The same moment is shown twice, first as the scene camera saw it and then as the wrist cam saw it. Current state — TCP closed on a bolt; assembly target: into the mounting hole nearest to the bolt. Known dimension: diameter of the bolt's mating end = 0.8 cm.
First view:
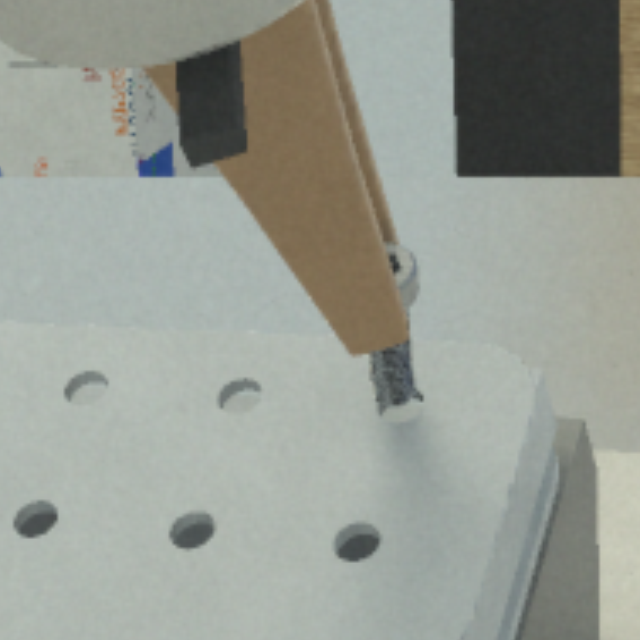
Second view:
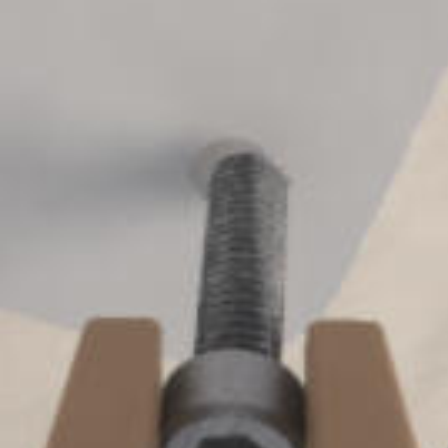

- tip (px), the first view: [394, 392]
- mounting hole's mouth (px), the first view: [400, 404]
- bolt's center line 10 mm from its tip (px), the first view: [390, 355]
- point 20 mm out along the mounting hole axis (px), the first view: [376, 332]
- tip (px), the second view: [249, 178]
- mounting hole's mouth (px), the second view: [232, 173]
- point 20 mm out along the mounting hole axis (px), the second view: [226, 299]
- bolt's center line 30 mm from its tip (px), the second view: [232, 423]
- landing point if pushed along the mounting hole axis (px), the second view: [249, 168]
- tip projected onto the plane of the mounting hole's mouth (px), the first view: [396, 398]
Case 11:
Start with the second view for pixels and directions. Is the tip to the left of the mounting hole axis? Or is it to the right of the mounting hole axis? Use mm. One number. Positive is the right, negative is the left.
2
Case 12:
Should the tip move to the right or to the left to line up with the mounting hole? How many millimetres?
left, 2 mm
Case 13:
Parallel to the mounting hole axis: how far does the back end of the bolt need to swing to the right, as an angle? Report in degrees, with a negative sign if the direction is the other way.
1
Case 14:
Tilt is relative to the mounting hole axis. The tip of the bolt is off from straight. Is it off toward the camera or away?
toward
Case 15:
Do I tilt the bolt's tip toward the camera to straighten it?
No.
